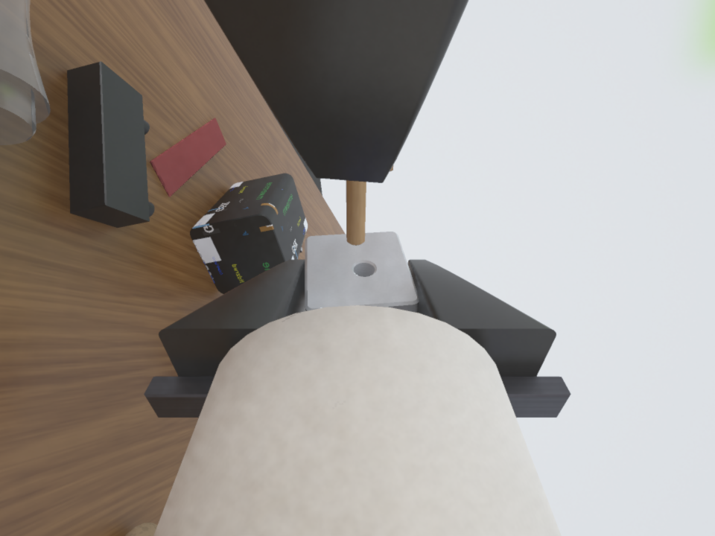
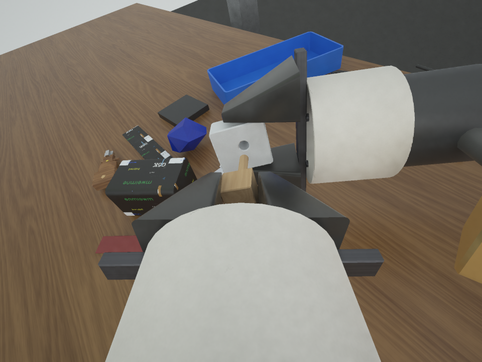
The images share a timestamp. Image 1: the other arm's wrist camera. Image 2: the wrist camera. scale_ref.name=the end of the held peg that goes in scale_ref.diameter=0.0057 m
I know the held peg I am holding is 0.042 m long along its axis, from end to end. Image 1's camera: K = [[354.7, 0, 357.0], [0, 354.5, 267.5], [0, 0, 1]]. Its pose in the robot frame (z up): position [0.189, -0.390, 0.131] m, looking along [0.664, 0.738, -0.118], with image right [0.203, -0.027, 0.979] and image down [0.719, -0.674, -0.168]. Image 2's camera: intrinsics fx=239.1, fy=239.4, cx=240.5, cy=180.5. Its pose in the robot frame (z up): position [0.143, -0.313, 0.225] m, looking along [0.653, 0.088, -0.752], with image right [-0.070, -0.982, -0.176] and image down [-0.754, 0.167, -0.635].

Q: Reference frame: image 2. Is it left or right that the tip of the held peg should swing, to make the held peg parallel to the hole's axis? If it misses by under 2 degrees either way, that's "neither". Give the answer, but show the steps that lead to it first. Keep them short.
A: Tip at (244, 157)
30 mm back along its center line: (240, 187)
If it were straight, that would be at (245, 187)
The difference has a component of 4.6 px left
At about 1.84 px/mm, that's 4.6 / 1.84 = 2.5 mm
Its back end leans asin(2.5 / 30) = 5° that way, so its tip points right
Answer: Left
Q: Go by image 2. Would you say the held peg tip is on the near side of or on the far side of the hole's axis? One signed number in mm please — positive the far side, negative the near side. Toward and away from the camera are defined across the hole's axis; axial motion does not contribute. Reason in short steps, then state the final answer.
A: Image 2: tip at (244, 157), hole at (244, 145)
Image 1: tip at (355, 241), hole at (364, 268)
Let g be the gap along the axis, d the offset away from image 2's camera, and s the offset to the right in image 2
s ≈ -0.2 mm
In image 2 it looks 7.5 mm out along the axis: 0.48 g + 0.87 d = 7.5
In image 1 it looks 8.1 mm out along the axis: 0.75 g + 0.06 d - 0.66 s = 8.1
Solving: g = 10.4 mm, d = 2.9 mm
Answer: +2.9
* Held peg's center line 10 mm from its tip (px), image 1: (355, 212)
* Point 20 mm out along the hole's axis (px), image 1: (365, 215)
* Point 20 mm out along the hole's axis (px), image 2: (244, 162)
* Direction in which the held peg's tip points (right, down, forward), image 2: [0.07, -0.61, 0.79]
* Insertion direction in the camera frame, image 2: [-0.01, -0.61, 0.80]
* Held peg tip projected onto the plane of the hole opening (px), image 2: (243, 149)
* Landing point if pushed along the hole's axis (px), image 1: (355, 267)
